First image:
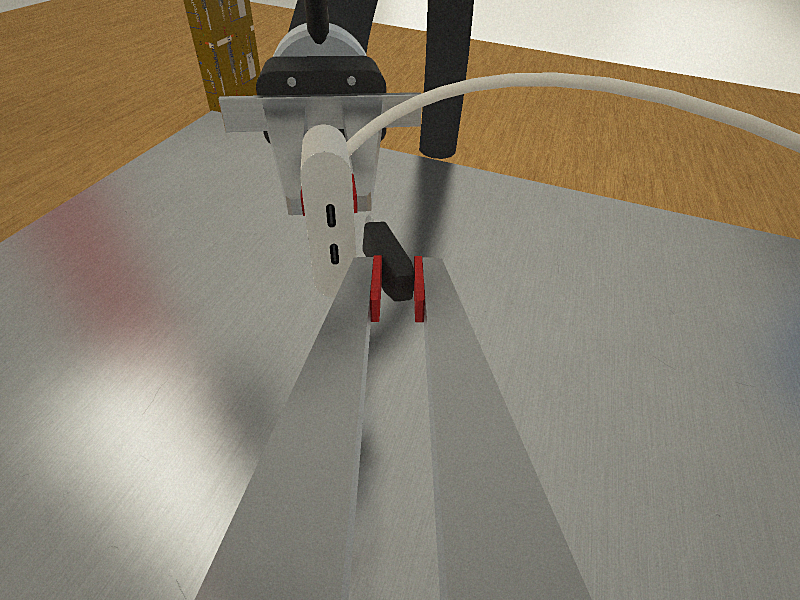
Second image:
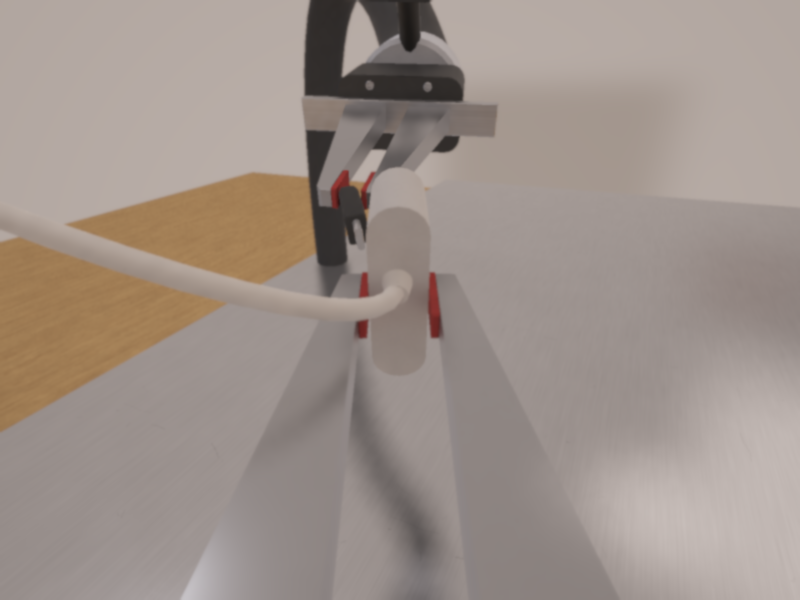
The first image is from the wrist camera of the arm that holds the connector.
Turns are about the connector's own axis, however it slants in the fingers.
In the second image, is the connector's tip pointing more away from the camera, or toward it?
Toward
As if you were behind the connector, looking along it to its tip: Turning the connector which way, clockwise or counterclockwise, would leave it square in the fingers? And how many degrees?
Counterclockwise, 6.7°
